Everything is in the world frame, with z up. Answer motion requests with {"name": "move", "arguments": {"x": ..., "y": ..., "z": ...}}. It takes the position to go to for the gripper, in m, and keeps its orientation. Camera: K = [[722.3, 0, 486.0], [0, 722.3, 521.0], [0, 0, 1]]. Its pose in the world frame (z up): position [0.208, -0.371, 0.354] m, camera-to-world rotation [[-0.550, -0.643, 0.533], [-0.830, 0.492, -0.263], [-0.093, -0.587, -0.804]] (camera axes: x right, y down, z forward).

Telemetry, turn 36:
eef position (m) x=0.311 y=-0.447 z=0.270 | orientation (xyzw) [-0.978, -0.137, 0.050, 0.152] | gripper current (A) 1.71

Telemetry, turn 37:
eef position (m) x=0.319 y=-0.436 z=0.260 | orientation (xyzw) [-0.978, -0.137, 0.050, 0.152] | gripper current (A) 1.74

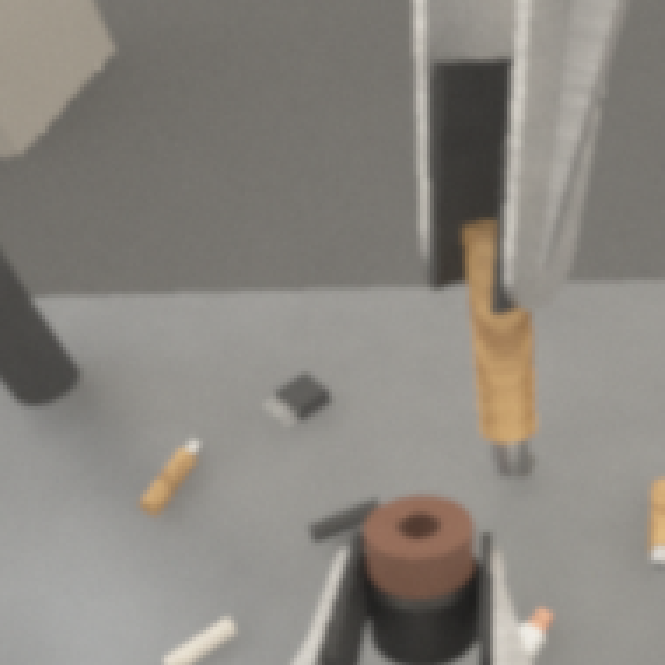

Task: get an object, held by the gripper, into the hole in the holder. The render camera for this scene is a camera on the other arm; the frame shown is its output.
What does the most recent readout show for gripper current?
1.74 A
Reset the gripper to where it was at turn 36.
{"name": "move", "arguments": {"x": 0.311, "y": -0.447, "z": 0.270}}
